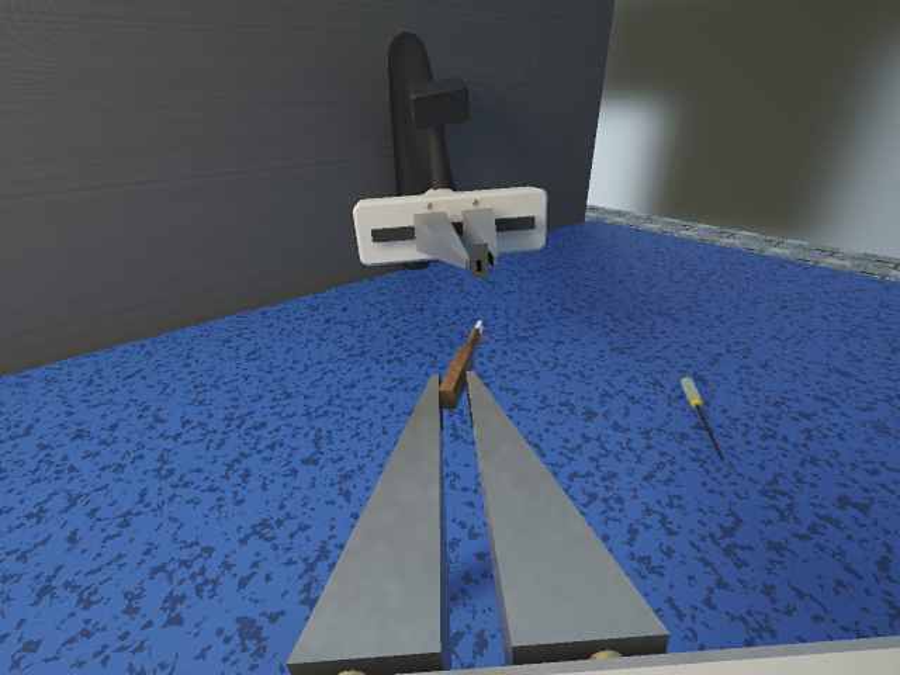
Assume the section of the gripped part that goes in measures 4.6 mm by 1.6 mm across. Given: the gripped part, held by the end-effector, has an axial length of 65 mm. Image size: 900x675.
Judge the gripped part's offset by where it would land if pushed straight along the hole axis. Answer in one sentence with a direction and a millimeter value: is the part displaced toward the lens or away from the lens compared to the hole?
It is displaced 28 mm away from the lens.

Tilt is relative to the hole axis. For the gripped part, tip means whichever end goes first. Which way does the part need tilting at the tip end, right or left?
Left

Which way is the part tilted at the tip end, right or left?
Right

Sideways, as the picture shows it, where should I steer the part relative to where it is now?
Further left

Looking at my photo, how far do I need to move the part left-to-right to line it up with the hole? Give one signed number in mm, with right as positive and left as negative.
-2 mm

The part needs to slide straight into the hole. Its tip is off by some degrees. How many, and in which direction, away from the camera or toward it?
3 degrees, toward the camera.

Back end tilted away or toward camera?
away
